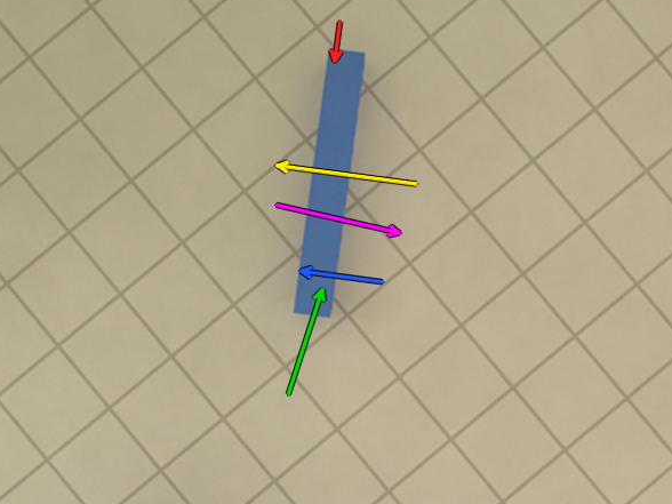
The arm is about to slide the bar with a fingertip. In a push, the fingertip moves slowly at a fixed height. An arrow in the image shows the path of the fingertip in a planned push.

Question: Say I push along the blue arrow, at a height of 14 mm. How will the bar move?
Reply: It slides, and turns clockwise by about 20° (seen from above).

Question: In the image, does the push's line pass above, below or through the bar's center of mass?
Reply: Below it

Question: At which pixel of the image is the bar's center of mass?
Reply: (330, 184)

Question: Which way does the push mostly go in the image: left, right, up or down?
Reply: left

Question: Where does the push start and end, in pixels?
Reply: From (381, 281) to (301, 271)
